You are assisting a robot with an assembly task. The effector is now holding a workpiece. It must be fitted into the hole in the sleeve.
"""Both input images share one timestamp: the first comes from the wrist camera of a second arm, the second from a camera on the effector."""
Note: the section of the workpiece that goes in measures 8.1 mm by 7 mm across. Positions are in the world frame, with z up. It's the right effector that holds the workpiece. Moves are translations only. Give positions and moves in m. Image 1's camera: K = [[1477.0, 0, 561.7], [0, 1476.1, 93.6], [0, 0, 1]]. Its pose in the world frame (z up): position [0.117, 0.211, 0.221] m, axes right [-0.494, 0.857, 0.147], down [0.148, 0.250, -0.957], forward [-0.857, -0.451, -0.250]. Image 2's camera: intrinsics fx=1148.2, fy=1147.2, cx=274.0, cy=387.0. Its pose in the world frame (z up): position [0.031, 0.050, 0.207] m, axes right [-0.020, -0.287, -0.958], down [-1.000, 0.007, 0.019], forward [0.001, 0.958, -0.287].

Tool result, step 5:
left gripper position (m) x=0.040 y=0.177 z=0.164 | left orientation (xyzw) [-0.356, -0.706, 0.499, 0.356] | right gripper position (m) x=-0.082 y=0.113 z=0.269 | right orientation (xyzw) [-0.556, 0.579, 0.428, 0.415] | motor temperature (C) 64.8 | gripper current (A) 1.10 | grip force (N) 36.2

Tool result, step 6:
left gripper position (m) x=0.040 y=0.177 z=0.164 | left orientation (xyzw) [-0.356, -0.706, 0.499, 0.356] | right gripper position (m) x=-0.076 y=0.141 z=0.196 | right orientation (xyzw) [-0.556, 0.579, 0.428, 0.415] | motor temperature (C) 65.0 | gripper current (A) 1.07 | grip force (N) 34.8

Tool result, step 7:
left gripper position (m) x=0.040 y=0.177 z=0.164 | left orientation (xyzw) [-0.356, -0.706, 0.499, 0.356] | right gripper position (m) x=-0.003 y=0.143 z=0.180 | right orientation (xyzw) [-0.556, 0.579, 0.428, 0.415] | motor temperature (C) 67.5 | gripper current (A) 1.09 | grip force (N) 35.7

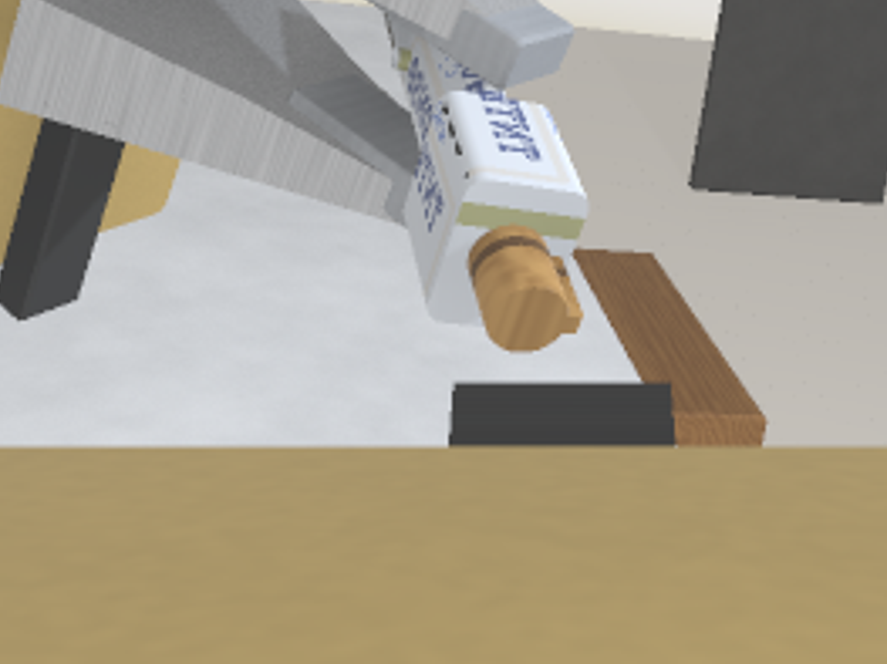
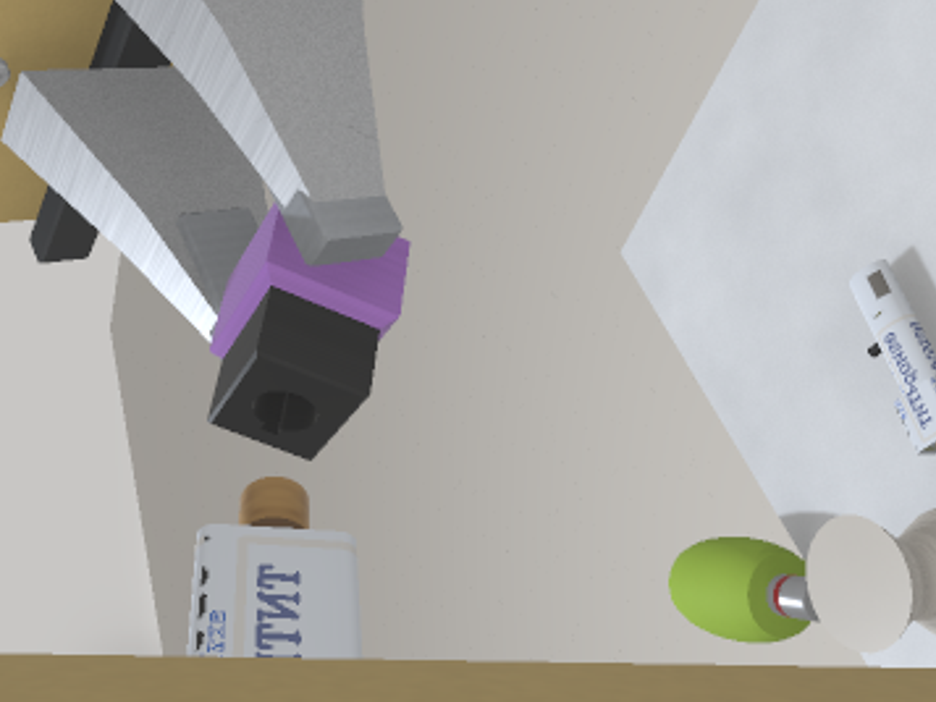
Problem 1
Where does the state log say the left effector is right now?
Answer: x=0.040 y=0.177 z=0.164
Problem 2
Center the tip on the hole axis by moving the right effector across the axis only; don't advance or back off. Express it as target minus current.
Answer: x=-0.001 y=0.002 z=0.000
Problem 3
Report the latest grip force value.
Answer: 35.7 N
